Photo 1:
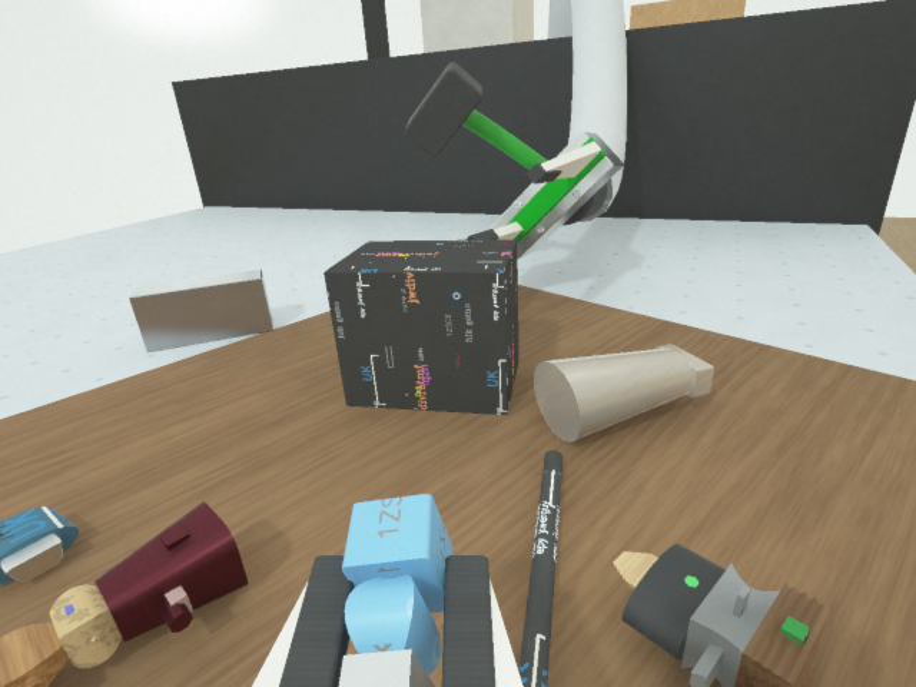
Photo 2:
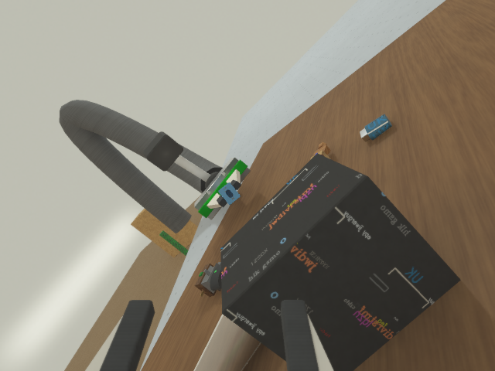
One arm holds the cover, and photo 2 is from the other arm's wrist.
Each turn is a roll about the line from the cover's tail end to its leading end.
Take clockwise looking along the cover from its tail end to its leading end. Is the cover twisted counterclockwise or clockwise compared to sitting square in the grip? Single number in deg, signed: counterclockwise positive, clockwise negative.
12
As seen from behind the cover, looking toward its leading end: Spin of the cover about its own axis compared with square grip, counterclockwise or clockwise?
Counterclockwise
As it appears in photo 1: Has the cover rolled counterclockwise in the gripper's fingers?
Yes
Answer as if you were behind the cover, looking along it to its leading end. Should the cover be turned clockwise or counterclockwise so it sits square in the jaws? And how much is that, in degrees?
12 deg clockwise
